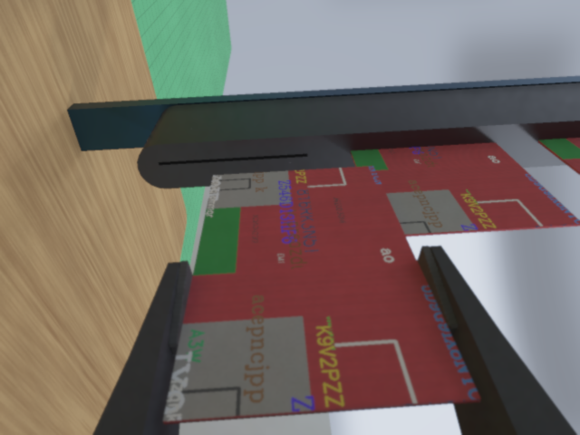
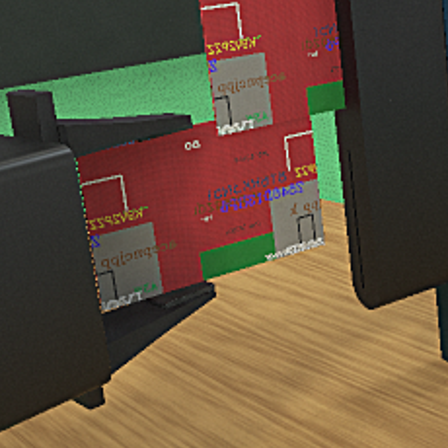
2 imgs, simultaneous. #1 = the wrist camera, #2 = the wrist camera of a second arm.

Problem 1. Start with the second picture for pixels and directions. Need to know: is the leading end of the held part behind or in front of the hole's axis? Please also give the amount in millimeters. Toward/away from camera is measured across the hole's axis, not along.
5 mm in front

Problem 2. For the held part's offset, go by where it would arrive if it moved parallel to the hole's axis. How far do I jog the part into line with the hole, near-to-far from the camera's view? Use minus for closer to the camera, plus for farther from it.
+5 mm

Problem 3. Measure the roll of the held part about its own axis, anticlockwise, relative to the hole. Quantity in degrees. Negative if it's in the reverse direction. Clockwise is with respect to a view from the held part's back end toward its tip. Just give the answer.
0
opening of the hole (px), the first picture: (233, 159)
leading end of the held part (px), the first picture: (293, 171)
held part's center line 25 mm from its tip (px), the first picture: (298, 212)
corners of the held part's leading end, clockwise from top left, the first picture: (217, 174), (369, 165), (368, 168), (217, 177)
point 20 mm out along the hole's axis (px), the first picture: (229, 187)
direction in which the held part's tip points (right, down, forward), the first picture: [-0.05, -0.56, 0.82]
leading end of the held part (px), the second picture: (316, 173)
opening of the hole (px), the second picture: (356, 220)
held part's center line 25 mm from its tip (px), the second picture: (256, 188)
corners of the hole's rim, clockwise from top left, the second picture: (348, 152), (350, 152), (364, 286), (362, 285)
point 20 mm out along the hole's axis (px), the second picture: (310, 233)
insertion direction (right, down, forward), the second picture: [0.85, -0.20, 0.48]
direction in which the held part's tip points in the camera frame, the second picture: [0.85, -0.20, 0.48]
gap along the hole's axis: 14 mm
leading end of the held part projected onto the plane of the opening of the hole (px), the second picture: (348, 165)
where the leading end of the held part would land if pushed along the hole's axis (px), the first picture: (291, 153)
